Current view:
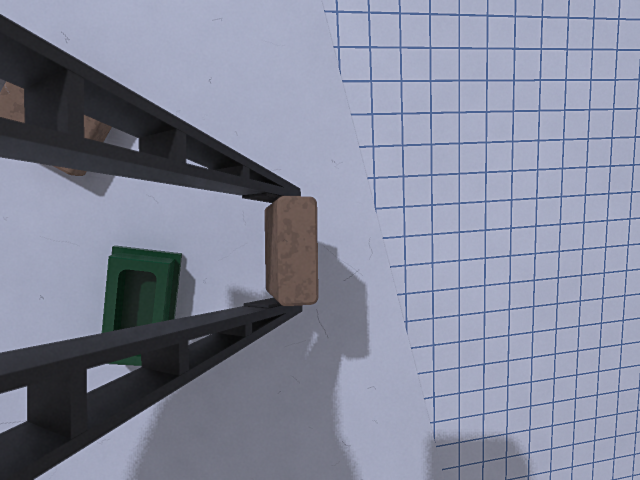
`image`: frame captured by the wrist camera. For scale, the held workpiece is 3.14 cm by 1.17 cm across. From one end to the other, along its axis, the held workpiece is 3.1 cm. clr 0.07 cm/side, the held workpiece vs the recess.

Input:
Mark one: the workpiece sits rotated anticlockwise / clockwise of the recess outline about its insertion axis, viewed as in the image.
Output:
anticlockwise
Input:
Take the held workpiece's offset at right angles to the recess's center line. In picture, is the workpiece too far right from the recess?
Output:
Yes
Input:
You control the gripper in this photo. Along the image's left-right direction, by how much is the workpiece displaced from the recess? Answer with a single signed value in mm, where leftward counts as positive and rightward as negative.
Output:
-54 mm
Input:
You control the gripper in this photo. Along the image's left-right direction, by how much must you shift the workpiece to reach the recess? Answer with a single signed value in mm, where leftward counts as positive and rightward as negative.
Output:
+54 mm
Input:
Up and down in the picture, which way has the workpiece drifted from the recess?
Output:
Up
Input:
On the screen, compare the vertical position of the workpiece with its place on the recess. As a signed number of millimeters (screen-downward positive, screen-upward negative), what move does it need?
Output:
+24 mm
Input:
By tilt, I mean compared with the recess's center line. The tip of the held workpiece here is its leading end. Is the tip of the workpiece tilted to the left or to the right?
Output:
The tip is tilted to the left.
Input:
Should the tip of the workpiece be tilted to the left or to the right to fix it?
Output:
The tip should be tilted to the right.
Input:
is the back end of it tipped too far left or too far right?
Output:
right
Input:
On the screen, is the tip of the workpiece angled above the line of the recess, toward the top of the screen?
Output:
No
